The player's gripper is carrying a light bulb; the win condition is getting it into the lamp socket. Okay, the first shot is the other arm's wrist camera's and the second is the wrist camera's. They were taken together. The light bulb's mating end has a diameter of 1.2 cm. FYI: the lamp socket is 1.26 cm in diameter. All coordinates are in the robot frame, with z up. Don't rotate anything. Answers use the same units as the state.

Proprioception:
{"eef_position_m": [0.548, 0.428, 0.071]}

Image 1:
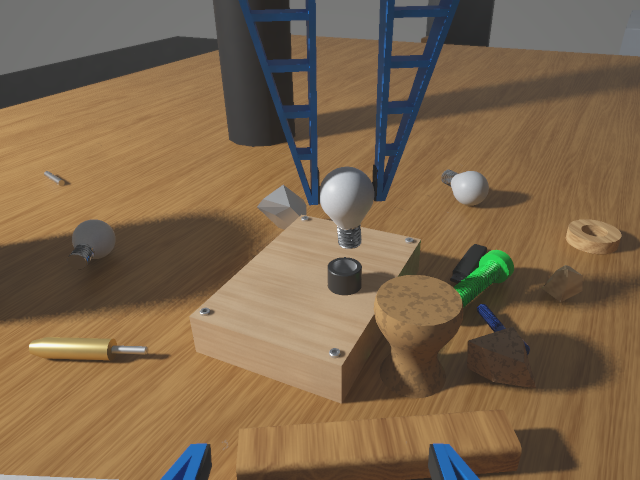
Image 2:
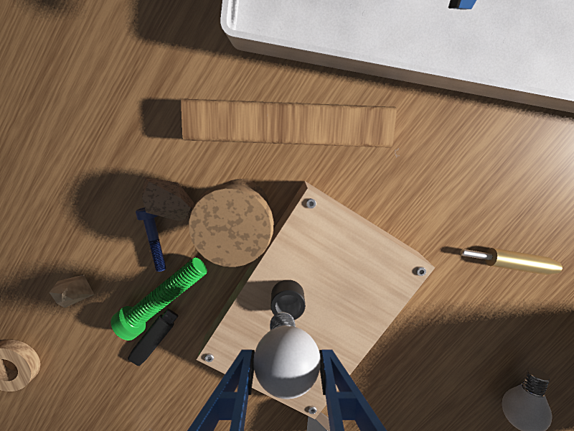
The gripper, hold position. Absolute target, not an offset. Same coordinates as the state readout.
[0.548, 0.428, 0.071]

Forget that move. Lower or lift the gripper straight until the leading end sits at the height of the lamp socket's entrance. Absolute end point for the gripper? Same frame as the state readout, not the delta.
[0.548, 0.428, 0.059]
